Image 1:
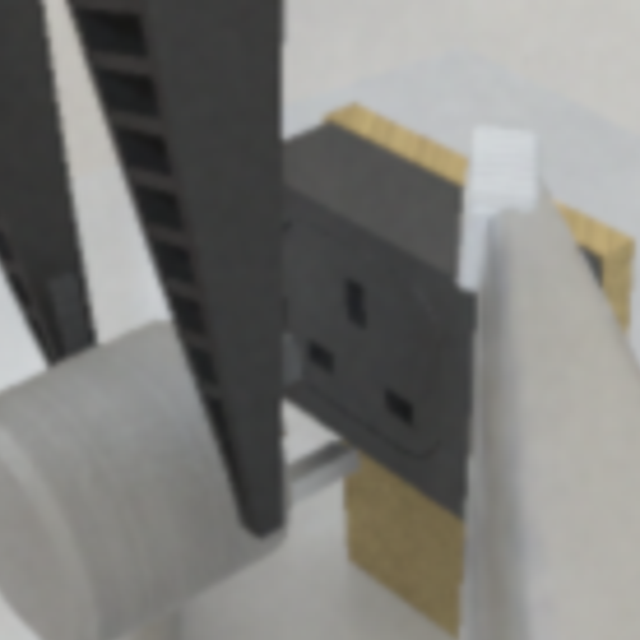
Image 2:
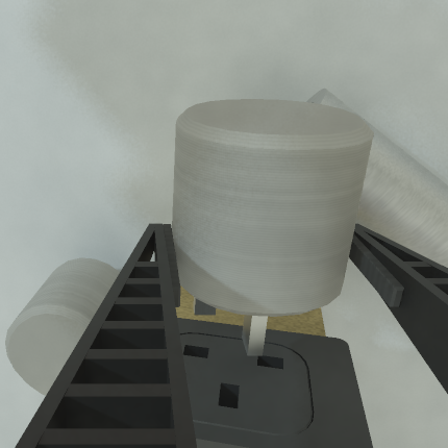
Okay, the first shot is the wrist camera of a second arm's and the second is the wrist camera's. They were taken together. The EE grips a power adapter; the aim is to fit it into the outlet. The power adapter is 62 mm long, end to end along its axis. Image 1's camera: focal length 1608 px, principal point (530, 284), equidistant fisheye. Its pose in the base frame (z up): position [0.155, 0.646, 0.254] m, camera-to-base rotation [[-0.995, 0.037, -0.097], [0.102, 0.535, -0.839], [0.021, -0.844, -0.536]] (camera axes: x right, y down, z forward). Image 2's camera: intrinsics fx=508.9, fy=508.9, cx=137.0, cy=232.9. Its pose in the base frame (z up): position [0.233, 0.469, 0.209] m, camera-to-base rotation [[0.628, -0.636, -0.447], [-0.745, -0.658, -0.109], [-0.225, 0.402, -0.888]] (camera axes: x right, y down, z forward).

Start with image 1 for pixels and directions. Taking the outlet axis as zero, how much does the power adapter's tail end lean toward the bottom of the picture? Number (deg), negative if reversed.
-1
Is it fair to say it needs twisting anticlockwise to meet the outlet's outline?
No
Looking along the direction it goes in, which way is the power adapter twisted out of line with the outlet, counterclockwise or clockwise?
It's twisted 13° counterclockwise out of line.
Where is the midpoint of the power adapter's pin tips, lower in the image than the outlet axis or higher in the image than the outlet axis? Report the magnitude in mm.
3.6 mm lower
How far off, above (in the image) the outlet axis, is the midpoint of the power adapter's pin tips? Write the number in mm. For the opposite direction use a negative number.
-3.6
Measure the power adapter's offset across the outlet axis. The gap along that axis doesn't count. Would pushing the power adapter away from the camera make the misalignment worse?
Yes
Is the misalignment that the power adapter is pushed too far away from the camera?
Yes
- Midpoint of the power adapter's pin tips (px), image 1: (302, 390)
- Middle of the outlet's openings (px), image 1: (357, 338)
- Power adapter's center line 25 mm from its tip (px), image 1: (189, 447)
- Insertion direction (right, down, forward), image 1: [0.69, -0.37, 0.62]
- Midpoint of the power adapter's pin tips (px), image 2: (246, 331)
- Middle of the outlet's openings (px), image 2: (230, 377)
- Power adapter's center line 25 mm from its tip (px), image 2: (255, 253)
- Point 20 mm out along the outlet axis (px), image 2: (236, 317)
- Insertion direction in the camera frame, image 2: [0.00, 0.91, 0.41]
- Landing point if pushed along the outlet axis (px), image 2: (243, 361)
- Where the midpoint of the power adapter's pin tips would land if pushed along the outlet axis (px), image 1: (347, 366)
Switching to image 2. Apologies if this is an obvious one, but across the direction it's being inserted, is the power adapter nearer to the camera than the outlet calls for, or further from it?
further
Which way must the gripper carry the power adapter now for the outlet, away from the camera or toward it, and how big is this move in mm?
Toward the camera, 7.7 mm.
